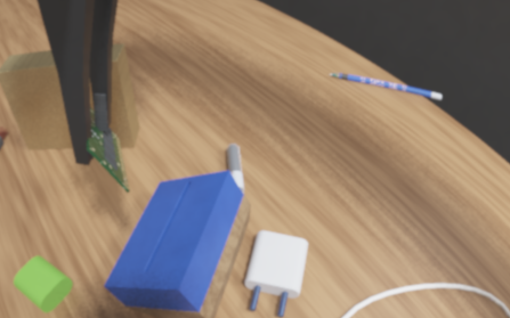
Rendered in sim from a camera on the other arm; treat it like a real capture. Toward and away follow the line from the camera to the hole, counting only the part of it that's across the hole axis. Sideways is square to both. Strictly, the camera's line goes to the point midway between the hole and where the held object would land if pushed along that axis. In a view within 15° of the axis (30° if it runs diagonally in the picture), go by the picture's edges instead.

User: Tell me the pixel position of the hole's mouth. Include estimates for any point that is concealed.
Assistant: (169, 223)
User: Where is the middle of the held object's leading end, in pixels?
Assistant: (122, 162)
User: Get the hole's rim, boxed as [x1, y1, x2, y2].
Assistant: [143, 181, 191, 271]
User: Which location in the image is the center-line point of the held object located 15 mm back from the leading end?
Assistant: (106, 144)
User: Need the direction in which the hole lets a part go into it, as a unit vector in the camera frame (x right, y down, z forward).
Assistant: [0.50, 0.64, 0.58]
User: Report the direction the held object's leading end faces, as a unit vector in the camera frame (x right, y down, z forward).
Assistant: [0.57, 0.63, 0.54]
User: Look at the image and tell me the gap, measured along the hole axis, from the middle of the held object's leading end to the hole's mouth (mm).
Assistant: 57.9
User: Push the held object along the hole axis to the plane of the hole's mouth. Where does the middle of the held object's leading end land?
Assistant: (174, 227)
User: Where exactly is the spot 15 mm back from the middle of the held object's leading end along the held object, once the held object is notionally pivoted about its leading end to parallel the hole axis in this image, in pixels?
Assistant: (107, 143)
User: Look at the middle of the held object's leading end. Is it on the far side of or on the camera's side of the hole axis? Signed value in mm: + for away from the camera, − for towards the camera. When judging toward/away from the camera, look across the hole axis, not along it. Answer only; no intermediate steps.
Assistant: -6.9
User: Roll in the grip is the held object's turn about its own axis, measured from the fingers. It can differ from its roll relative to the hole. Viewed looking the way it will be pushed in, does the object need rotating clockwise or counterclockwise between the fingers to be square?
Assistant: clockwise
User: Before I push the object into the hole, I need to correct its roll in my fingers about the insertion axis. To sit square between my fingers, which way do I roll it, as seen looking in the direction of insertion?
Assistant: Clockwise
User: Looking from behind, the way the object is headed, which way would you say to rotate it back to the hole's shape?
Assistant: Clockwise.
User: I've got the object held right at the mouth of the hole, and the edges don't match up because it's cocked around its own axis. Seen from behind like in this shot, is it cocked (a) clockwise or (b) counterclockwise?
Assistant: b
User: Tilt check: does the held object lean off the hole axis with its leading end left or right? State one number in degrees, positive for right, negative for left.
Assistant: 3
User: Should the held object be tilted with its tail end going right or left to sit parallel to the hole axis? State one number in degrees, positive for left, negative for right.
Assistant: -3
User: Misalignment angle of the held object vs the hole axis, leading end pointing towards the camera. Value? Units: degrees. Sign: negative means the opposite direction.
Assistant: 3
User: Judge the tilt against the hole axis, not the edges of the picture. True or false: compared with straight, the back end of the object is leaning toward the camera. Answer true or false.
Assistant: false
